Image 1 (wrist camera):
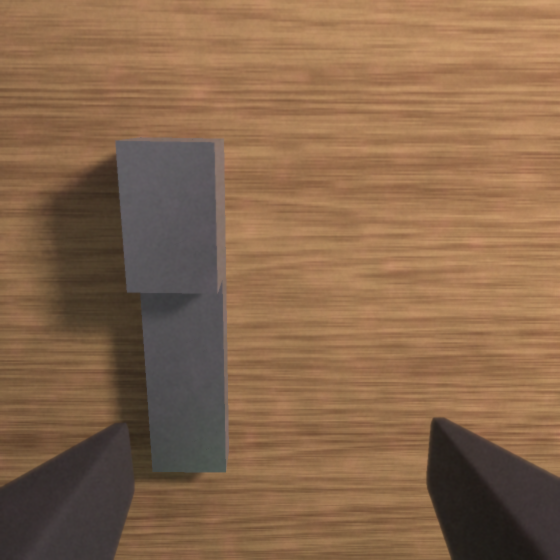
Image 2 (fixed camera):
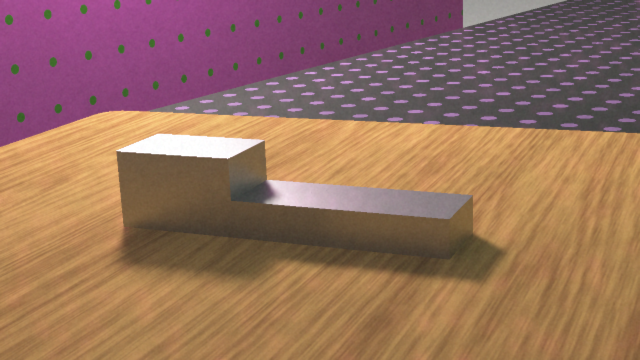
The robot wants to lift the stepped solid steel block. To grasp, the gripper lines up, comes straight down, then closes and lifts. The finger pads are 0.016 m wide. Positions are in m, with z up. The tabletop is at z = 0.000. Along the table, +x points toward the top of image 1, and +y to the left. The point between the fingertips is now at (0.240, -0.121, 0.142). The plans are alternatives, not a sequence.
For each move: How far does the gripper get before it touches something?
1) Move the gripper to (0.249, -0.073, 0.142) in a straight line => All the way
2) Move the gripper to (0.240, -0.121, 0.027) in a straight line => About 0.106 m
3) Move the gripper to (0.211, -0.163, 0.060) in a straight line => All the way
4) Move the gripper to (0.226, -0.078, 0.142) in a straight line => All the way
